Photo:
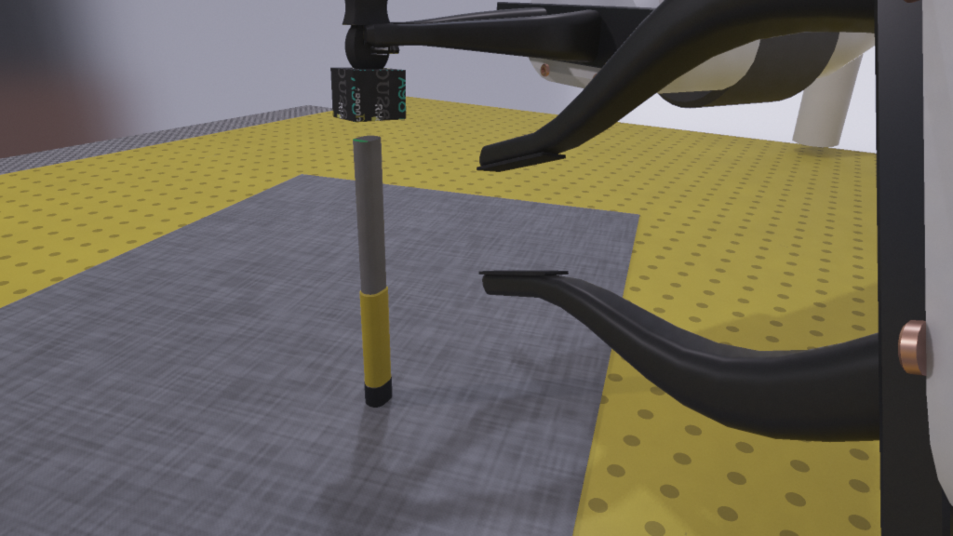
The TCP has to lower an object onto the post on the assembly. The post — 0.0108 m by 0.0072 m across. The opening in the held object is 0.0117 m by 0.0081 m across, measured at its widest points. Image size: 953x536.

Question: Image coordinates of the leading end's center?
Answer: (369, 118)

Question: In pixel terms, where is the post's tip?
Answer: (367, 138)

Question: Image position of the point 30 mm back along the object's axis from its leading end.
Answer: (366, 21)

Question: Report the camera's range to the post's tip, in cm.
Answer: 21.3 cm

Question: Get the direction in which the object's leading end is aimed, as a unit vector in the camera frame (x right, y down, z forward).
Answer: [-0.03, 0.94, 0.35]

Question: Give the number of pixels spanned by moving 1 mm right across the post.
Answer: 3.0

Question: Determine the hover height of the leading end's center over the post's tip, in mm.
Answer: 7.0 mm

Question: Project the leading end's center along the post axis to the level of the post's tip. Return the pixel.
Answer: (370, 139)

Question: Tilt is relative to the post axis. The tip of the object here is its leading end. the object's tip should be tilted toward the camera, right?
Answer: no

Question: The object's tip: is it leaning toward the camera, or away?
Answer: toward

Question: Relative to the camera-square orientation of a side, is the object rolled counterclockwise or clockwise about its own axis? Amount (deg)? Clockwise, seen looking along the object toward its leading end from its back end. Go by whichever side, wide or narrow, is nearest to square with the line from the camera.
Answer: Counterclockwise, 30°

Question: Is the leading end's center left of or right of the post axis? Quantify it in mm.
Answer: Right, 1.1 mm

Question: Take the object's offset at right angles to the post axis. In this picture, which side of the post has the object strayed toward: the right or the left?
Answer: It has strayed toward the right.

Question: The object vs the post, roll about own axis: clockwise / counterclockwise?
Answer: Clockwise

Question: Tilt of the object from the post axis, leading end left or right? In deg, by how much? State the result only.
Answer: Left, 1°

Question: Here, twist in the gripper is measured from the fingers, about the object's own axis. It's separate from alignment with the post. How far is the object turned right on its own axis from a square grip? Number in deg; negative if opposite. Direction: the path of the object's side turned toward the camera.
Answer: 11
